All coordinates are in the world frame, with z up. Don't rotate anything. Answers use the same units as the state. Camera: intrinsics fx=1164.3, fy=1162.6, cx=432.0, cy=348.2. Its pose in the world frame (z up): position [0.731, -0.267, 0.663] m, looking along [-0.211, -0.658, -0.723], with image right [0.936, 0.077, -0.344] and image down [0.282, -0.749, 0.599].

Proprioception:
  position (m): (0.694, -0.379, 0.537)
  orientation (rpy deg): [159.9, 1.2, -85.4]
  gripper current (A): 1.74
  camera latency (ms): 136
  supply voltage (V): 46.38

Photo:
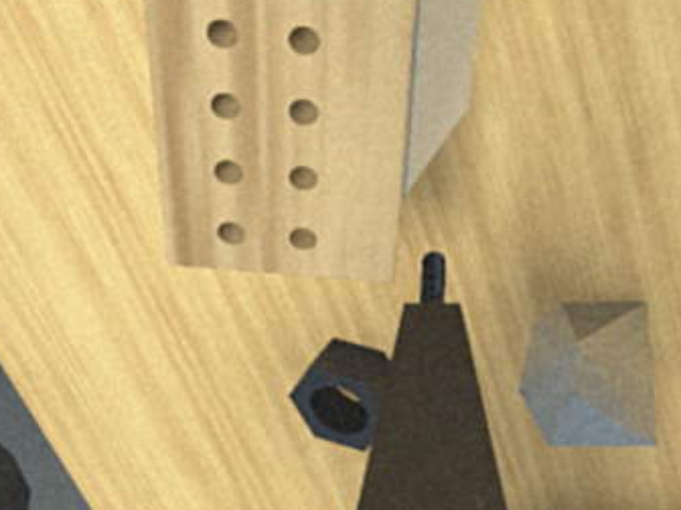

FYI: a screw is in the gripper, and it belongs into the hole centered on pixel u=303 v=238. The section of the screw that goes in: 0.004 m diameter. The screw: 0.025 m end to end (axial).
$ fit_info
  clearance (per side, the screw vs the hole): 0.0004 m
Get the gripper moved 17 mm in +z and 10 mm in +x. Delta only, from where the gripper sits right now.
(0.010, 0.000, 0.017)
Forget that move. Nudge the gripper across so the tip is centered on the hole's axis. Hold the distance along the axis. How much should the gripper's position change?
(-0.021, -0.005, 0.007)
